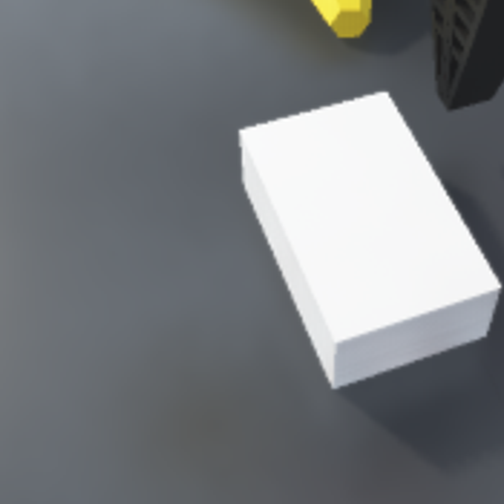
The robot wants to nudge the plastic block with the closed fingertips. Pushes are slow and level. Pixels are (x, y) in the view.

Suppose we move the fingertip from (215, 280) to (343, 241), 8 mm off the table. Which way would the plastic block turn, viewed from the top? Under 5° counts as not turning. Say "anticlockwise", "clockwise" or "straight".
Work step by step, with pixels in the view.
In the view, it goes mostly right.
The center of mass is at (361, 231). Projected to the push's height, it's at (360, 236).
The push's line passes through the center of mass.
Pushing right, through the center of mass, slides it with almost no turn.
Answer: straight
